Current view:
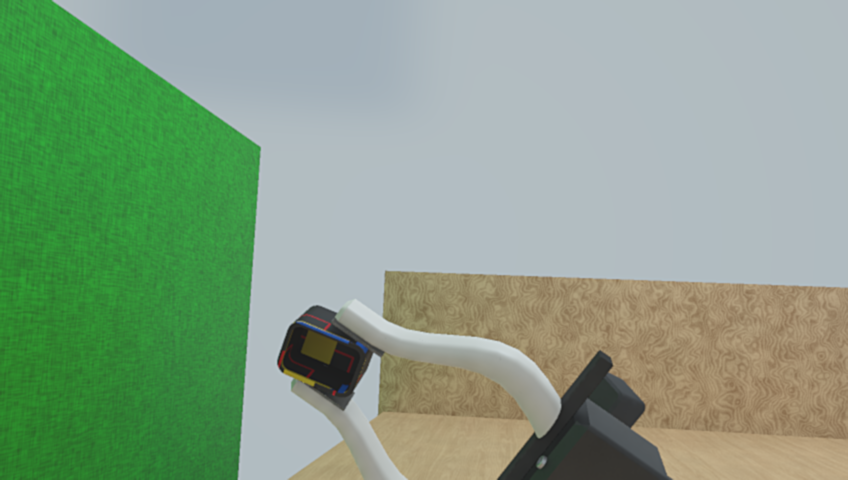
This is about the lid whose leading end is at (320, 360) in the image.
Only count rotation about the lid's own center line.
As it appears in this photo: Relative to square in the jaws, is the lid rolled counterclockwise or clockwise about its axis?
Counterclockwise
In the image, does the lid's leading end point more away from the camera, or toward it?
Toward
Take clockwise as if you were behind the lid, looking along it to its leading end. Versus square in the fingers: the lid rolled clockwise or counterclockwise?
Clockwise
